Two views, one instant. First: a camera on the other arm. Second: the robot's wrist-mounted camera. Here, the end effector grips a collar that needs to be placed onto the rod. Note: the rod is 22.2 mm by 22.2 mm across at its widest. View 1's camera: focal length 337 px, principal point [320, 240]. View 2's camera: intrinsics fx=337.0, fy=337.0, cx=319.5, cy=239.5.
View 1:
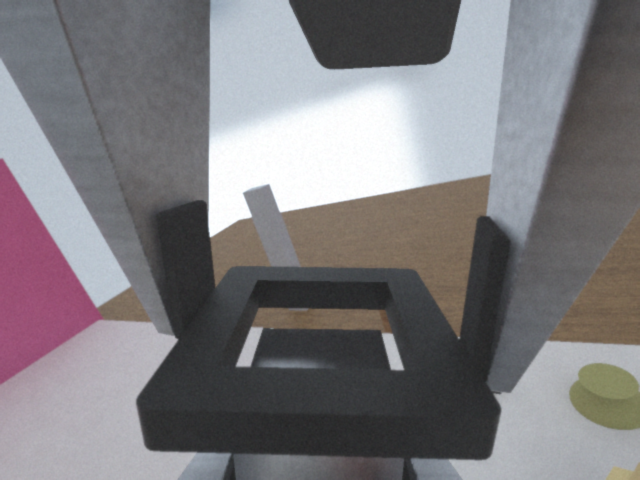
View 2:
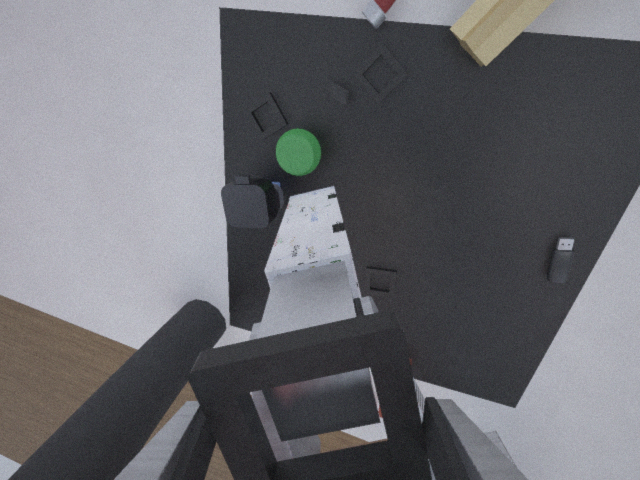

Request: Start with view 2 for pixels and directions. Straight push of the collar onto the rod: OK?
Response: Yes. It's lined up and straight, so push it straight on.
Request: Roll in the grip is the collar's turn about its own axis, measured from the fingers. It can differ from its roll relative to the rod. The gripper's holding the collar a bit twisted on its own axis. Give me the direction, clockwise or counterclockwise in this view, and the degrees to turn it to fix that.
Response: Clockwise, 13°
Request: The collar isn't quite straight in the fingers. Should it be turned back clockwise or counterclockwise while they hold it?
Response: It should be turned back clockwise, 13 degrees.
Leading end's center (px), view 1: [320, 347]
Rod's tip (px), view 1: [320, 368]
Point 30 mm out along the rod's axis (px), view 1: [320, 175]
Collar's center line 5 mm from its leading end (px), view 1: [320, 318]
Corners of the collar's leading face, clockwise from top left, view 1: [233, 291], [412, 294], [498, 463], [137, 453]
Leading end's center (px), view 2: [318, 407]
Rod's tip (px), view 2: [318, 392]
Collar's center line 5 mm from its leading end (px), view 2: [318, 429]
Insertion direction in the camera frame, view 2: [-0.01, -0.33, 0.94]
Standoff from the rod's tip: 0.39 cm
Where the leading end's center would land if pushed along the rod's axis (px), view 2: [318, 392]
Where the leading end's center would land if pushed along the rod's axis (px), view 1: [320, 368]
